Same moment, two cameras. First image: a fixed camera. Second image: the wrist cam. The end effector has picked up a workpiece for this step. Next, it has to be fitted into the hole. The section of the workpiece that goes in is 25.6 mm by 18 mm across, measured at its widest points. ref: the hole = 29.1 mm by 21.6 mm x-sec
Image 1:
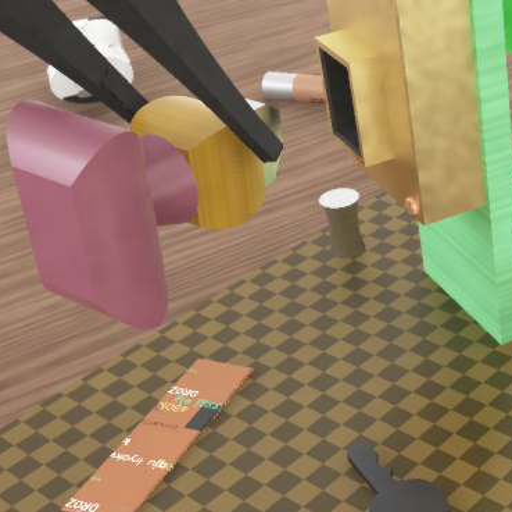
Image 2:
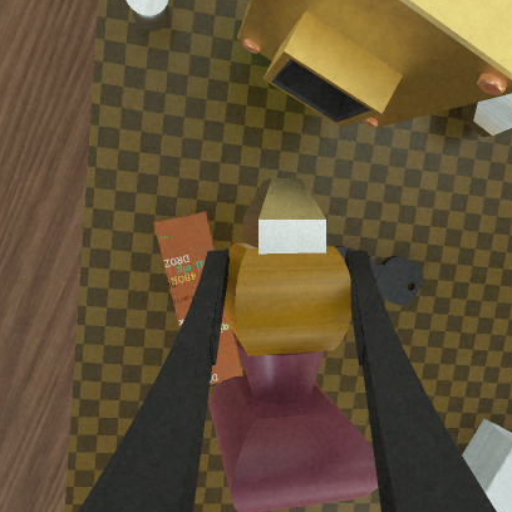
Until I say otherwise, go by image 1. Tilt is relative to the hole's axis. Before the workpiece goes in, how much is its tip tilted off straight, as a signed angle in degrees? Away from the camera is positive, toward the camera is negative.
+27.6°

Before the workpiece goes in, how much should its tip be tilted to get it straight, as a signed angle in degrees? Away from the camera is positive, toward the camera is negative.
-27.6°

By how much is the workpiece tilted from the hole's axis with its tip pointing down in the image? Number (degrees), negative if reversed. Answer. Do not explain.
-7.8

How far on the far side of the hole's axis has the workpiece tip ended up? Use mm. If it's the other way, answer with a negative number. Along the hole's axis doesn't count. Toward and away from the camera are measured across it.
-2

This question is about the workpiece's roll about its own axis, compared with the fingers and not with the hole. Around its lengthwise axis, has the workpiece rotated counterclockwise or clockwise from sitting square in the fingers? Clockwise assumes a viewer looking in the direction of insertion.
Clockwise

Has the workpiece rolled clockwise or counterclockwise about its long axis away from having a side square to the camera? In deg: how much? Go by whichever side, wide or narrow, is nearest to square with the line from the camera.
Clockwise, 31.9°

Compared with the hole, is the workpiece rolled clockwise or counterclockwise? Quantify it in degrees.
Clockwise, 2.1°

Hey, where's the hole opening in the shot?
[339, 102]

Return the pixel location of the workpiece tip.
[271, 124]

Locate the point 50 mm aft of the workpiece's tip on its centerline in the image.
[154, 184]

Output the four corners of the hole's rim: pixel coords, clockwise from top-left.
[320, 49], [346, 70], [359, 154], [333, 131]

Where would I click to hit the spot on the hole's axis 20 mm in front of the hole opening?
[282, 118]

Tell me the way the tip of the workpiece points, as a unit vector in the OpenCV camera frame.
[0.52, -0.47, 0.71]

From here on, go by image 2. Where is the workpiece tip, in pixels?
[281, 179]

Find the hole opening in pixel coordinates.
[316, 94]

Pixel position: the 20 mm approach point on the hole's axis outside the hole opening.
[281, 159]

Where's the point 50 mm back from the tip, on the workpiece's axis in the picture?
[281, 355]

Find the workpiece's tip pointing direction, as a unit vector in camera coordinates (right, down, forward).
[0.00, -1.00, -0.10]

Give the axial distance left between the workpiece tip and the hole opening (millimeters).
25 mm

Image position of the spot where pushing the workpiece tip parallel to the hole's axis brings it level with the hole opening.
[324, 99]

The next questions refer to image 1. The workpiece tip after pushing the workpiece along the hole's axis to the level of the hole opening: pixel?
[343, 104]
